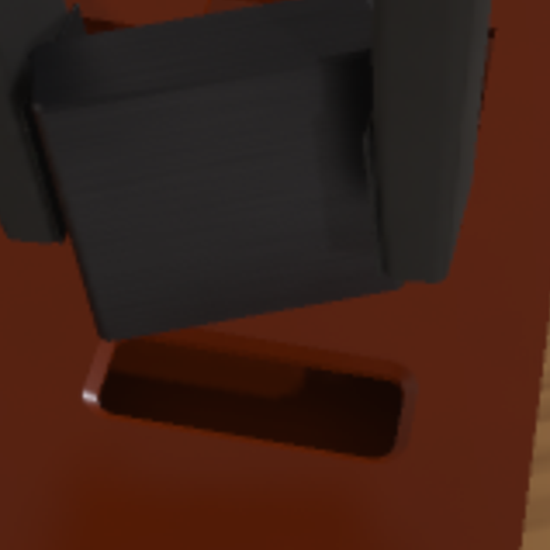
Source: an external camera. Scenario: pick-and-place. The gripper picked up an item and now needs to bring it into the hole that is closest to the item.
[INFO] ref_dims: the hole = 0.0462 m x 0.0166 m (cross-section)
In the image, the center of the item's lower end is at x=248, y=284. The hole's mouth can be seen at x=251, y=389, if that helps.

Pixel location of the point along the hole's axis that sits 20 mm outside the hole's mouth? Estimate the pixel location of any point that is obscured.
x=254, y=302
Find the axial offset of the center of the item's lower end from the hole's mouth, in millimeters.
28.1
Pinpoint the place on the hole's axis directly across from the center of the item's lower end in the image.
x=255, y=263
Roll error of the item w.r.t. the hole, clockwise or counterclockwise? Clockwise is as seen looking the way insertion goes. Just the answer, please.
counterclockwise
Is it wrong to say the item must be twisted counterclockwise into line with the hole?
Yes
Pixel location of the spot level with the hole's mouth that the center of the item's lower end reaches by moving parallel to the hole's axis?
x=245, y=409
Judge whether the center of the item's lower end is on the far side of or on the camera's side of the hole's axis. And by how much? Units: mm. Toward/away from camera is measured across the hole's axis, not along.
4.0 mm to the camera's side
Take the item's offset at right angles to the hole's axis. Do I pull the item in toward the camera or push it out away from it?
Push it out away from the camera, 4.0 mm.
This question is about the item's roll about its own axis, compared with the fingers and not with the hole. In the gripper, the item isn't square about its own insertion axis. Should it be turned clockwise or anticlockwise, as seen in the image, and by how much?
clockwise, 22°
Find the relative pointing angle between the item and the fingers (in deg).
0
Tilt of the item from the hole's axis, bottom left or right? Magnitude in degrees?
8° right
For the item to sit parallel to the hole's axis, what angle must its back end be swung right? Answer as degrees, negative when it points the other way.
8
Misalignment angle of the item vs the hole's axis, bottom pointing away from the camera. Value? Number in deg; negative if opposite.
-1
